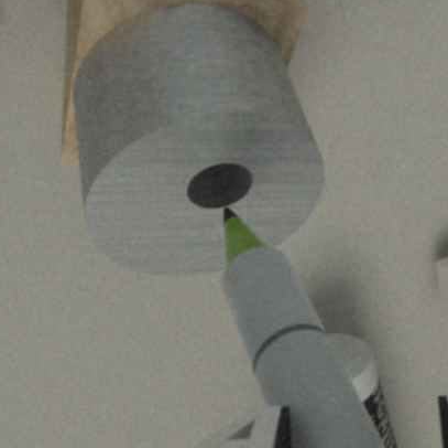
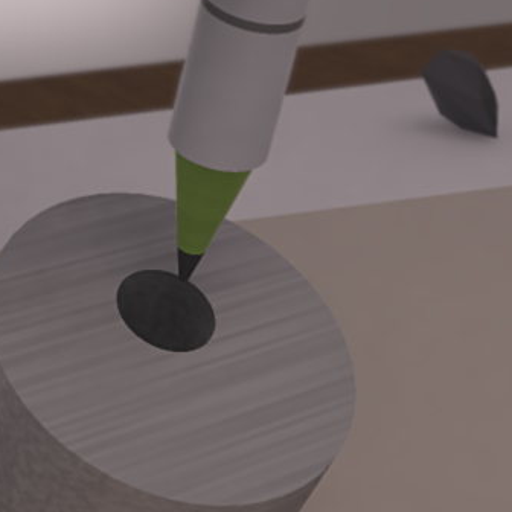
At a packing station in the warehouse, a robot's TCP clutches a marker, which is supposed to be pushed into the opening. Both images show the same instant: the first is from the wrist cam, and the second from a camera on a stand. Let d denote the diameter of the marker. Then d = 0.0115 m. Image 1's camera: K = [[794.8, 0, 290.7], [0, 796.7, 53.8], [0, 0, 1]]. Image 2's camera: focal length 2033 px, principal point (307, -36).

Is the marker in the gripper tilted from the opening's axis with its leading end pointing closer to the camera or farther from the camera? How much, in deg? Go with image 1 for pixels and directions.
Farther, 14 degrees

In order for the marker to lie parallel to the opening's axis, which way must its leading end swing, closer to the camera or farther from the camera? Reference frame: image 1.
Closer

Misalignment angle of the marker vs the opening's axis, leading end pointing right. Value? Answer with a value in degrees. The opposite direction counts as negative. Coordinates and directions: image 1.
-6

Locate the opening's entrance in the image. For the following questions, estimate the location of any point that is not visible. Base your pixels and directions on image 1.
(220, 186)

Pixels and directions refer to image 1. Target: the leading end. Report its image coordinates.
(226, 209)

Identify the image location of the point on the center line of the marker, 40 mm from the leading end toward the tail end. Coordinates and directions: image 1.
(303, 380)

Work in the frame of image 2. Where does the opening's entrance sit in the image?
(166, 310)

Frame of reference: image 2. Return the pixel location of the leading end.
(183, 278)

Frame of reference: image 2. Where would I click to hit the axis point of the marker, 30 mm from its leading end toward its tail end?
(241, 52)

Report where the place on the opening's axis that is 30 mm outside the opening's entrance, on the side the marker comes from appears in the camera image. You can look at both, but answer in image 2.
(264, 131)

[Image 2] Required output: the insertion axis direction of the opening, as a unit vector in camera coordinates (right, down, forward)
[-0.39, 0.74, 0.55]

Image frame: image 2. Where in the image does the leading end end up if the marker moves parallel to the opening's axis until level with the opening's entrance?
(166, 309)

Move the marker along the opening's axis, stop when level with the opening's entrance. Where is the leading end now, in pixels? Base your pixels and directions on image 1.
(220, 186)
